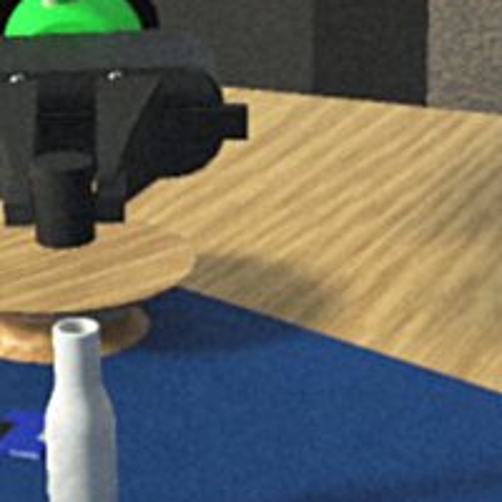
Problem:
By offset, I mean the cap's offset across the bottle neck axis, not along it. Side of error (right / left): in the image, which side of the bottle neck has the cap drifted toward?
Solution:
Left
